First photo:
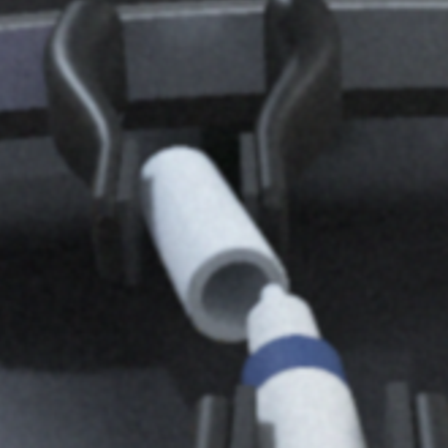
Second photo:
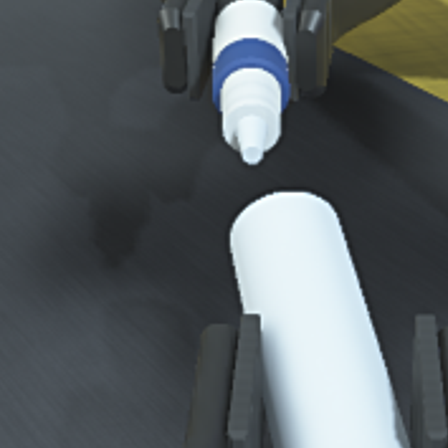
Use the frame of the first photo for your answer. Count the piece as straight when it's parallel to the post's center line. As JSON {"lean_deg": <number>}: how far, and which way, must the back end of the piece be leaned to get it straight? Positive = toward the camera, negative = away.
{"lean_deg": 5}
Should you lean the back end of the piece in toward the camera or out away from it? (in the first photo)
toward
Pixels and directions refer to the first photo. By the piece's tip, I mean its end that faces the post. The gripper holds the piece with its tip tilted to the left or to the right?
The tip is tilted to the right.
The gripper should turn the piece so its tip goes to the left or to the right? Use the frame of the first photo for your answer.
So the tip goes to the left.
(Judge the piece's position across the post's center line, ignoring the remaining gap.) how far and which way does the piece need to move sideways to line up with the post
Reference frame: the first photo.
4.0 mm right
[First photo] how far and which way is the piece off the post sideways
4.0 mm left
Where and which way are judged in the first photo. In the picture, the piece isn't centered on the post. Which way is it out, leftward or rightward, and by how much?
Leftward, 4.0 mm
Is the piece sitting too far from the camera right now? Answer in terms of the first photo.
Yes
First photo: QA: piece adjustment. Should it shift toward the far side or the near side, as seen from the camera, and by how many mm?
Near side, 4.7 mm
